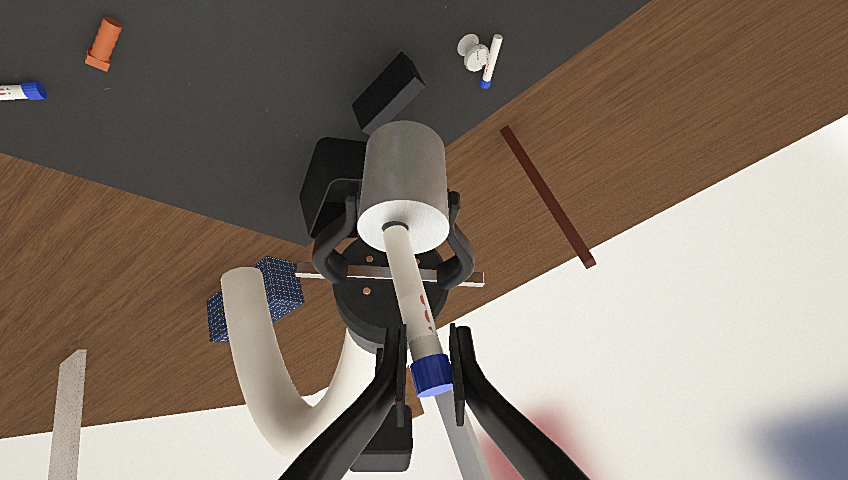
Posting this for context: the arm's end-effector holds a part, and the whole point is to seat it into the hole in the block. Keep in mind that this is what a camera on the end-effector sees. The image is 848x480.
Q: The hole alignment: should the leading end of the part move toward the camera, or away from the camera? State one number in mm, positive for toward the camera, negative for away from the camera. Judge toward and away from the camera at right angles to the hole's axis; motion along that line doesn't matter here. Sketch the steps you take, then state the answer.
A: Leading end at (394, 232), hole at (395, 230)
Gap along the axis ≈ 2.6 mm
Pushed straight in, it lands at (394, 227)
Its miss has a component of 2.4 px toward the camera
Scale that way ≈ 1.33 px/mm
Offset = 2.4 / 1.33 = 1.8 mm
Answer: -1.8
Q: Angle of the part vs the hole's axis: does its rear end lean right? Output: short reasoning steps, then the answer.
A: Leading end at (394, 232)
50 mm back along its center line: (423, 340)
If it were straight, that would be at (389, 344)
The difference has a component of 33.7 px right
At about 2.76 px/mm, that's 33.7 / 2.76 = 12.2 mm
Its rear end leans asin(12.2 / 50) = 14° that way, so its leading end points left
Answer: yes
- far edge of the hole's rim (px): (394, 237)
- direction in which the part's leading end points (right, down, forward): [-0.25, -0.80, 0.54]
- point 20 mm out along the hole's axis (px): (393, 268)
